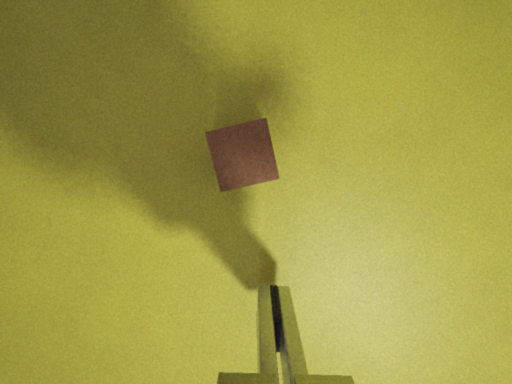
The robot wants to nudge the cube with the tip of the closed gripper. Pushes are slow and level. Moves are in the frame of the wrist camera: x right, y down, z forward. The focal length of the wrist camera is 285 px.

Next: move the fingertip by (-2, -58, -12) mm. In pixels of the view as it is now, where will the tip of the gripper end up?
(270, 168)

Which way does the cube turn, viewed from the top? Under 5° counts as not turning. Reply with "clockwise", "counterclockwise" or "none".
counterclockwise

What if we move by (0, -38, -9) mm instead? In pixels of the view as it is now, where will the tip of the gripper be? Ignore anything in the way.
(274, 217)
